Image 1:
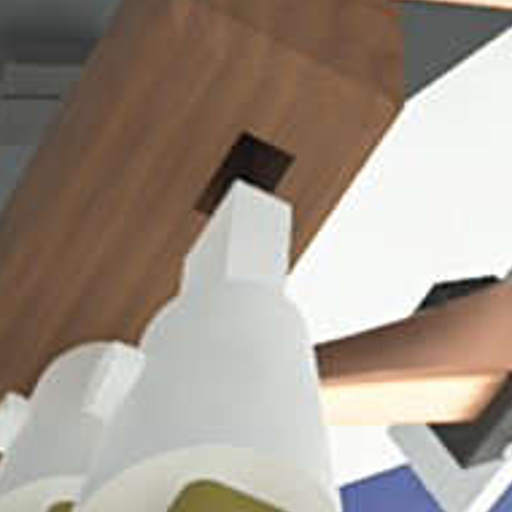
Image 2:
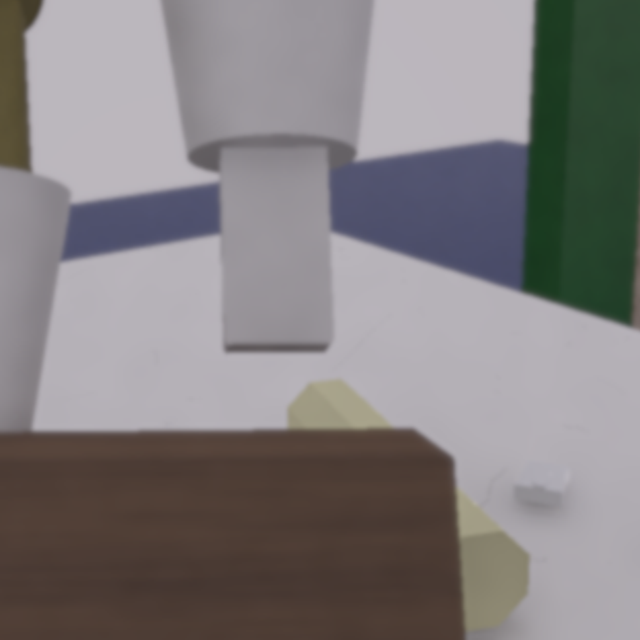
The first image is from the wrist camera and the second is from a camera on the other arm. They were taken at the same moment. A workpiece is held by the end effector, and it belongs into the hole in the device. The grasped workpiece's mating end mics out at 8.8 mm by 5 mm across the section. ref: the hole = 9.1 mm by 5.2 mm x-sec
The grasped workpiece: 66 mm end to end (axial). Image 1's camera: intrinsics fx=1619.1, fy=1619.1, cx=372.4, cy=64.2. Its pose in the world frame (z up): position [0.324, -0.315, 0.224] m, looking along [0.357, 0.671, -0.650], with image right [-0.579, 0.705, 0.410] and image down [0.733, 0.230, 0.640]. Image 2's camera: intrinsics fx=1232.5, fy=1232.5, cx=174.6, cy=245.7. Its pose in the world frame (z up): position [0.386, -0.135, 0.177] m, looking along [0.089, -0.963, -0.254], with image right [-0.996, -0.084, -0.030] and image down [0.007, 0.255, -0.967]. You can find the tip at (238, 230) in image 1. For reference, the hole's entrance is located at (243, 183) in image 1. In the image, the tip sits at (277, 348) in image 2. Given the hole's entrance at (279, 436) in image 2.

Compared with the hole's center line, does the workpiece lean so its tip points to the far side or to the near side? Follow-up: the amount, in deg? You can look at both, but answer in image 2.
0.0°
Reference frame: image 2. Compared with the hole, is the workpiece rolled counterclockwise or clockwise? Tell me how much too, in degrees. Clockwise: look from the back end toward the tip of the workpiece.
0.0°
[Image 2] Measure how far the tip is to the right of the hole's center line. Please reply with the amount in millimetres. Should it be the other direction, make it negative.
0.0
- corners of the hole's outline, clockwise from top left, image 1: (242, 130), (296, 157), (245, 234), (191, 208)
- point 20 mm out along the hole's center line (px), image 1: (227, 326)
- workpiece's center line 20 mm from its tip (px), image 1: (220, 389)
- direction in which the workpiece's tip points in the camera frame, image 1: [-0.01, -0.47, 0.88]
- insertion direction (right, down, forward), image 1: [-0.01, -0.47, 0.88]
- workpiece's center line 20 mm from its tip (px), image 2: (270, 118)
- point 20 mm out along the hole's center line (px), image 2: (272, 198)
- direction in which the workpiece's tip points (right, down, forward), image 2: [0.01, 0.97, -0.24]
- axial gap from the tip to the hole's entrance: 7.2 mm
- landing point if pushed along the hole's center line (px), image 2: (279, 436)
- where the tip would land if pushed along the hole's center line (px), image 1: (243, 183)
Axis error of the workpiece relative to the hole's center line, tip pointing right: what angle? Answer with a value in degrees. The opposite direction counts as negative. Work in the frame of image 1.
0.0
